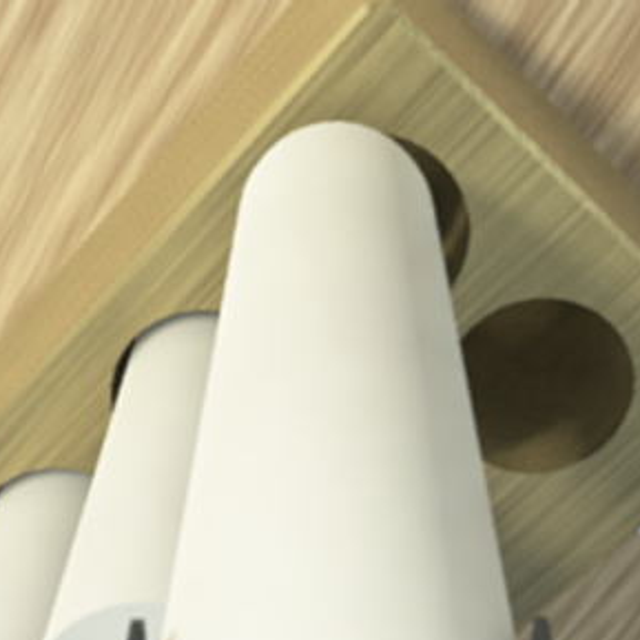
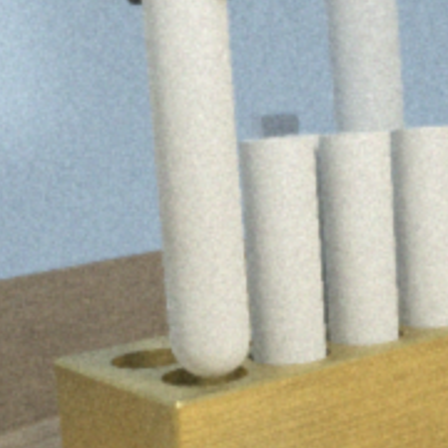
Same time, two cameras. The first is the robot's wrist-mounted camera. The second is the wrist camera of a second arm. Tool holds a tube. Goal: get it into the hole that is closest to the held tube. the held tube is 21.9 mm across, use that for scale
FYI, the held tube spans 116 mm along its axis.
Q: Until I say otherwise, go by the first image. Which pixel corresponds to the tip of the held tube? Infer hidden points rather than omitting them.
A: (336,194)

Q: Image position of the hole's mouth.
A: (368,234)

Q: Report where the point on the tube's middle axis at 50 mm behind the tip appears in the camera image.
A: (337,365)

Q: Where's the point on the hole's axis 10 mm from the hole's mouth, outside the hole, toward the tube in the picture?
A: (369,263)

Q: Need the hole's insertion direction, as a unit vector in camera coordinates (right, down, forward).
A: [-0.02, -0.51, 0.86]

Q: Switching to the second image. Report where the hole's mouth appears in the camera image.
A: (204,374)

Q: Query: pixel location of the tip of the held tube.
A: (213,375)

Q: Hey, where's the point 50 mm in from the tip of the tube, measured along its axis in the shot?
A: (198,194)

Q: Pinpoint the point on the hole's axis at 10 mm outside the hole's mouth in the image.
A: (202,340)

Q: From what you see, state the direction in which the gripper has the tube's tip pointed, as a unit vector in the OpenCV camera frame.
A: [0.06, 0.99, 0.15]

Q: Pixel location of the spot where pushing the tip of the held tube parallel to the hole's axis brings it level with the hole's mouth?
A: (213,379)

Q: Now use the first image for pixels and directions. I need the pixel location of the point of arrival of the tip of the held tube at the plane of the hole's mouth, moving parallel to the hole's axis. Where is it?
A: (336,190)

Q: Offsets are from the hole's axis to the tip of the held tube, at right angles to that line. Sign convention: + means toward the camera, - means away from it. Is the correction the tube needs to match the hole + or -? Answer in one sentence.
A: The correction is -.

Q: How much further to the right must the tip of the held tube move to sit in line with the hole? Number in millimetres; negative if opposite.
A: 3.6

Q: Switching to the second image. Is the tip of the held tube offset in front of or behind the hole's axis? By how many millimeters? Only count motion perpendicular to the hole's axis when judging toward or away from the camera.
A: in front, 6.2 mm

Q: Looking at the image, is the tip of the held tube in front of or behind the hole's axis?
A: in front
